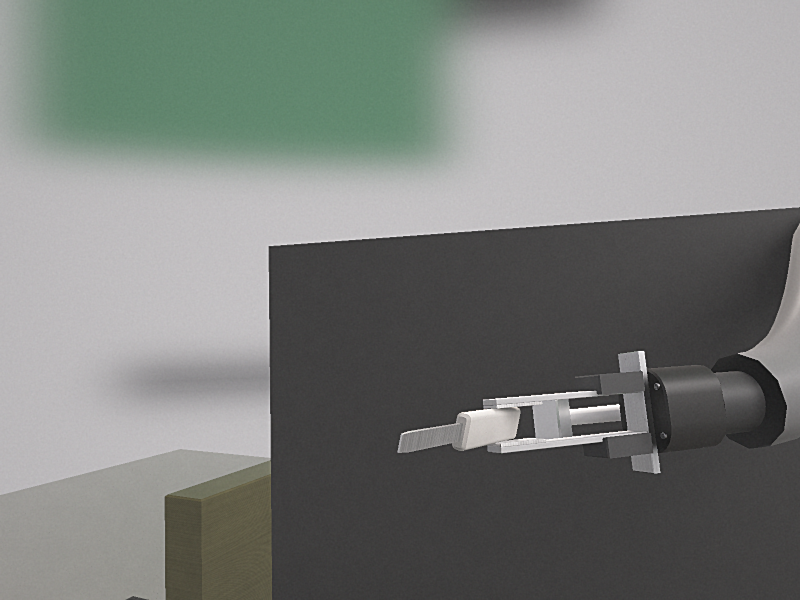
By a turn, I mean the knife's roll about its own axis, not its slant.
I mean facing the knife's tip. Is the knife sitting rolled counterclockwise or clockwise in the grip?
clockwise
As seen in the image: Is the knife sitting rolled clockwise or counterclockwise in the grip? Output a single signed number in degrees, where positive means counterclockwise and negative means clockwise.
-18
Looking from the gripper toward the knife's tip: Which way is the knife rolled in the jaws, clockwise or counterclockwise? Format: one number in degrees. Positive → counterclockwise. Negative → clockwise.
+18
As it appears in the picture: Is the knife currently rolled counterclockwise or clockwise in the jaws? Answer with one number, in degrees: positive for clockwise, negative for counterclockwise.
+18
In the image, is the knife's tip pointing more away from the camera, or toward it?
toward
